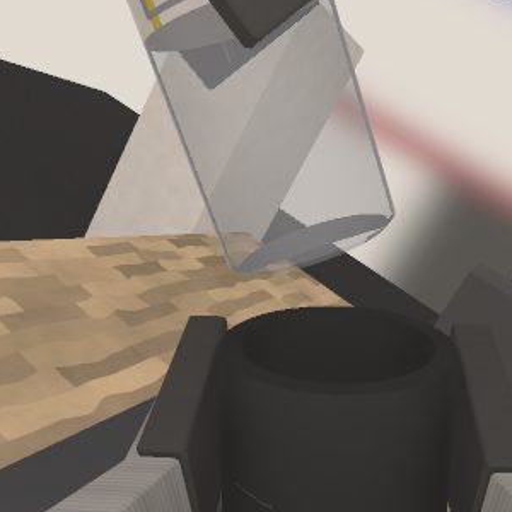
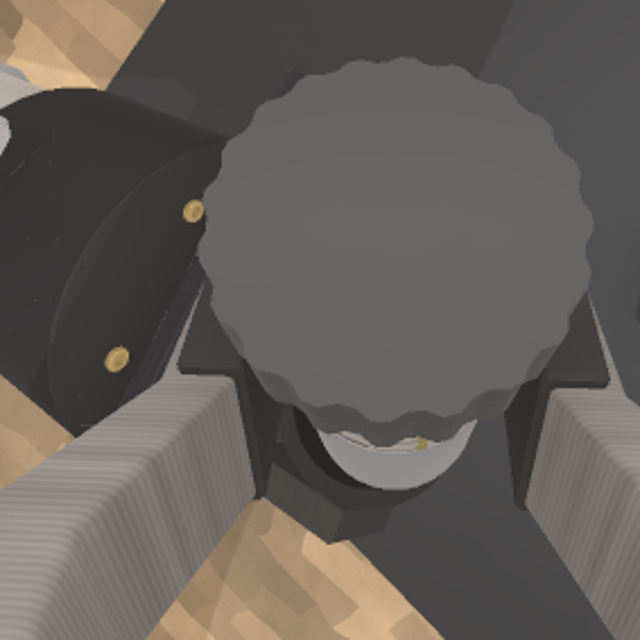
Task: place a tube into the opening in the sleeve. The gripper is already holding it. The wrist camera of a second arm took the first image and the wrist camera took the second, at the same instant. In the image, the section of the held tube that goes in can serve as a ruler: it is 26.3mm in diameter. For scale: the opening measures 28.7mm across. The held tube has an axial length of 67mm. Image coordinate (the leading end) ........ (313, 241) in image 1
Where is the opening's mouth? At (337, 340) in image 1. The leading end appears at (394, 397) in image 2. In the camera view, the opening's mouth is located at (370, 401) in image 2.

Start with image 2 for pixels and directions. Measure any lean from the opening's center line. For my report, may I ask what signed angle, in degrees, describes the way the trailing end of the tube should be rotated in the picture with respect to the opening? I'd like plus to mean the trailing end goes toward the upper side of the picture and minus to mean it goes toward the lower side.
-19°
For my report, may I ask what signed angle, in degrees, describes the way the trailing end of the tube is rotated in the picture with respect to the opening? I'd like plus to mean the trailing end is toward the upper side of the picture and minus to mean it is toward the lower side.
+19°
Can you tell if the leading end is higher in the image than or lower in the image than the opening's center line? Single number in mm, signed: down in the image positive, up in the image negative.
-2.2
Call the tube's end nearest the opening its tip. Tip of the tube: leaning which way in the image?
Left
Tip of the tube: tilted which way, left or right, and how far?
3° to the left
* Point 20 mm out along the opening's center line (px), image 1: (340, 207)
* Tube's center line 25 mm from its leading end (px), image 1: (258, 78)
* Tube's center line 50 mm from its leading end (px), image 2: (395, 284)
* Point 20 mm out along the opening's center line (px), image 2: (360, 418)
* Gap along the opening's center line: 14.2 mm
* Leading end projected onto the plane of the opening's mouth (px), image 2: (398, 388)
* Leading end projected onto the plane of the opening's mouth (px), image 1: (312, 331)
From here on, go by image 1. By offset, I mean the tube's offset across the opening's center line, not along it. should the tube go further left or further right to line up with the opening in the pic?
further right
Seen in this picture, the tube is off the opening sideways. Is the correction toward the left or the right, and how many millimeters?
Toward the right, 3.9 mm
